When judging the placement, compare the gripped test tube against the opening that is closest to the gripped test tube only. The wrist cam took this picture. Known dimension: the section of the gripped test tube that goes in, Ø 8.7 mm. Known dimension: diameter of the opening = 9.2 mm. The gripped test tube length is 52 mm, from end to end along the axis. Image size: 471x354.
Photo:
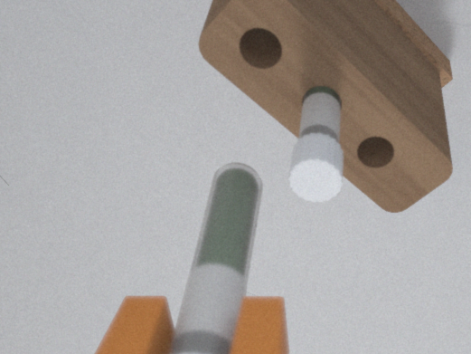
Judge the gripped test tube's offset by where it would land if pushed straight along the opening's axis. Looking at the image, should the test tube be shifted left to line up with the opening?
Yes
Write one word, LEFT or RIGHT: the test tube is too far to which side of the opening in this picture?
RIGHT
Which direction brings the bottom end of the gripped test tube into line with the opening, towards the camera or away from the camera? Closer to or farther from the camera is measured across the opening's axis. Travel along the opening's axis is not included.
Towards
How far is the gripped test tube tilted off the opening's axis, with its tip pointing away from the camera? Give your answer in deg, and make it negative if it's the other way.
0.0
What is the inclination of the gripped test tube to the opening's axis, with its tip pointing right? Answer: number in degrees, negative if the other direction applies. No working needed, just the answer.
0.0
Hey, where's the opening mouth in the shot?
(260, 48)
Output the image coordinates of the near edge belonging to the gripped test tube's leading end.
(242, 163)
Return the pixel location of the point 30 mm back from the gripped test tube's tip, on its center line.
(212, 308)
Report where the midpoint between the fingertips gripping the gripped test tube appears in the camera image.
(209, 325)
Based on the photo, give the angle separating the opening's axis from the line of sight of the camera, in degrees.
28.1 degrees
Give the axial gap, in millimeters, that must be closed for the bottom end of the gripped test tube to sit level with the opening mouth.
43.1 mm
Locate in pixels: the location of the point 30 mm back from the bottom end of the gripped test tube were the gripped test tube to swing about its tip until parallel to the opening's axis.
(212, 308)
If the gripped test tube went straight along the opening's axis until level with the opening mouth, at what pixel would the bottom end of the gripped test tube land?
(263, 58)
